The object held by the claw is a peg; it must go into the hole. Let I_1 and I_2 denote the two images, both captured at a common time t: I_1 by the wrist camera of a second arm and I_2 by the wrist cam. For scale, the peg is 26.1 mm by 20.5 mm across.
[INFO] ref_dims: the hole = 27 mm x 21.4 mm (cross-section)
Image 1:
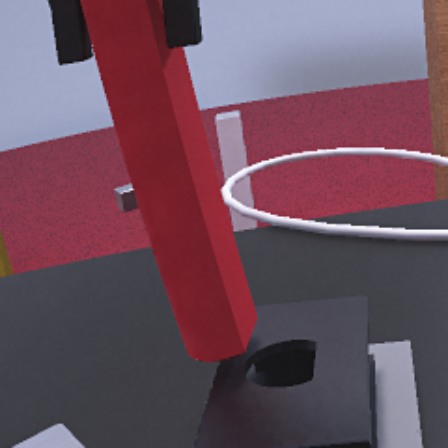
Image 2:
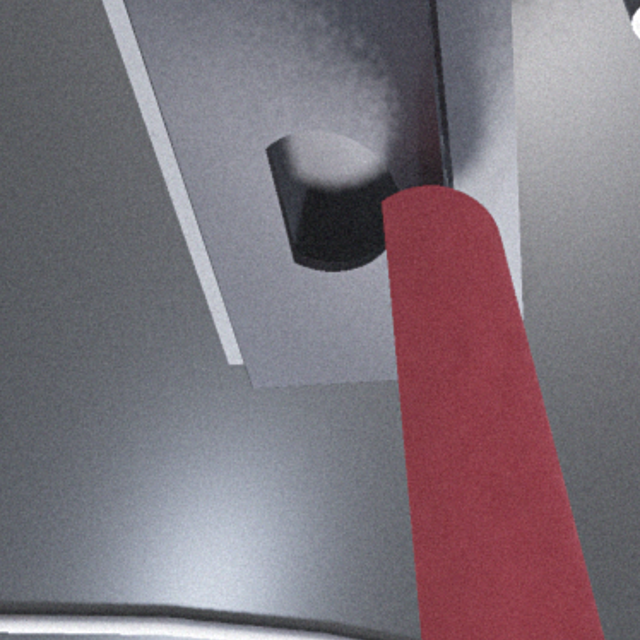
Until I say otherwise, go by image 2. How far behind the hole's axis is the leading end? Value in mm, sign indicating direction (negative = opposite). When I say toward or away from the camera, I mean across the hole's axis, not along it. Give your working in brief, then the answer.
Image 2: leading end at (429, 251), hole at (324, 205)
Image 1: leading end at (229, 340), hole at (288, 362)
Let g be the gap along the axis, d the offset away from image 2's camera, and s the offset to the right in image 2
s ≈ 19.2 mm
In image 2 it looks 2.7 mm out along the axis: 0.5 g + 0.86 d - 0.1 s = 2.7
In image 1 it looks 9.6 mm out along the axis: 0.87 g + 0.45 d + 0.21 s = 9.6
Solving: g = 5.2 mm, d = 2.4 mm
Answer: +2.4

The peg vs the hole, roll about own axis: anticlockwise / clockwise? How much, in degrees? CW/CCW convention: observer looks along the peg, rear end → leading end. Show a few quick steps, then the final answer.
Across its leading end, its midline runs from (376, 255) to (481, 247)
Matched to the hole, that would run from (377, 257) to (481, 245)
So it's rolled about 3° clockwise
Answer: clockwise, 3°

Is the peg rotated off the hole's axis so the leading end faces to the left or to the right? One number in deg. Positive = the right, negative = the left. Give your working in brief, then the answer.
Leading end at (429, 251)
50 mm back along its center line: (458, 446)
If it were straight, that would be at (421, 444)
The difference has a component of 37.1 px to the right
At about 7.13 px/mm, that's 37.1 / 7.13 = 5.2 mm
Its rear end leans asin(5.2 / 50) = 6° that way, so its leading end points to the left
Answer: -6
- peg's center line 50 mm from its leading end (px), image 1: (180, 183)
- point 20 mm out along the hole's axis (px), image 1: (277, 300)
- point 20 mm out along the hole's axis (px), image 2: (311, 268)
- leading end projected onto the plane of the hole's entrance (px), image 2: (429, 236)
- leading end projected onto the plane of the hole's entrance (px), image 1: (232, 355)
